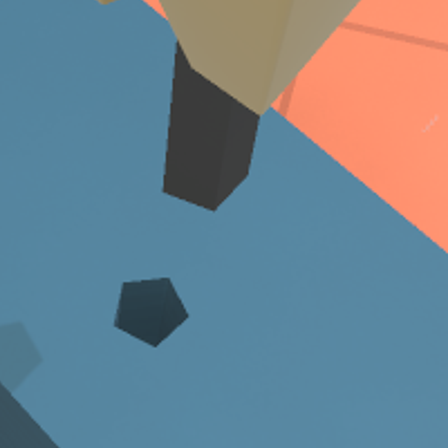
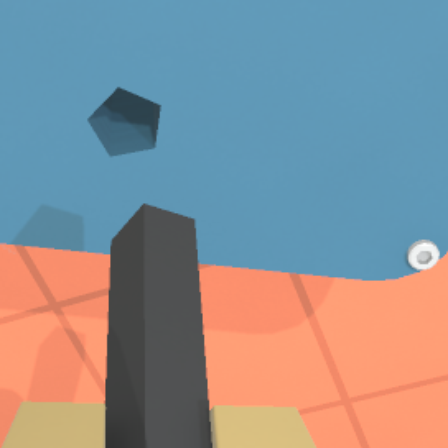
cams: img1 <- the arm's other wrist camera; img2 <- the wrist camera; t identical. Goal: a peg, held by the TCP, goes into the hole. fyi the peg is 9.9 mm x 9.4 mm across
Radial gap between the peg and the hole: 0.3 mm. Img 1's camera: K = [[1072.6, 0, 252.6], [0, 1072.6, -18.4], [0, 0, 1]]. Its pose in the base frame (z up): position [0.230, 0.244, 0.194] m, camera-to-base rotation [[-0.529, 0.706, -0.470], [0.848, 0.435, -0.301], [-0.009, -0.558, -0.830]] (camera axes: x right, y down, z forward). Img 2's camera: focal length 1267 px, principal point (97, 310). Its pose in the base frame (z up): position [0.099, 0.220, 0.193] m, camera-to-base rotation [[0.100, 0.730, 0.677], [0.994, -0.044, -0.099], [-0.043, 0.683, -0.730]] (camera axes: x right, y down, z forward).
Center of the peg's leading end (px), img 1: (202, 171)
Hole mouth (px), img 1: (150, 309)
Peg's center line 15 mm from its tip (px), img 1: (213, 94)
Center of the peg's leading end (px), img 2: (156, 241)
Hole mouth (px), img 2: (126, 123)
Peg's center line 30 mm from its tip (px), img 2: (160, 400)
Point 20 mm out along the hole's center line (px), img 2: (126, 183)
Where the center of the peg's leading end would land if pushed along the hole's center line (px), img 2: (151, 118)
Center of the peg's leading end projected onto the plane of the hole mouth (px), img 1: (172, 321)

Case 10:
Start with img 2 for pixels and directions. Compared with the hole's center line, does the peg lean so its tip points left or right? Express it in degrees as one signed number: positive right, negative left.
0

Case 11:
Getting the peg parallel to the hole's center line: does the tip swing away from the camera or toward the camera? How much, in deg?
Away, 2 degrees

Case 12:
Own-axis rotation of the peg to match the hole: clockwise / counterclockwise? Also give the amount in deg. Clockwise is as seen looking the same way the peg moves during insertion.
Clockwise, 5 degrees

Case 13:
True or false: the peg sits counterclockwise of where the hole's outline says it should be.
True.

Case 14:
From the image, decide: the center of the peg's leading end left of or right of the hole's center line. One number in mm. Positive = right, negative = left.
+3

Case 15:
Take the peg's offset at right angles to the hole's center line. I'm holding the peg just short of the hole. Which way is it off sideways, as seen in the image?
Right.

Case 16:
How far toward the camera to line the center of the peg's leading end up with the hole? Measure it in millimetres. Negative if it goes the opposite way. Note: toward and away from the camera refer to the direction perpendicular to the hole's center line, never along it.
-1

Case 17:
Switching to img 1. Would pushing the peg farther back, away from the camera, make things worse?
No
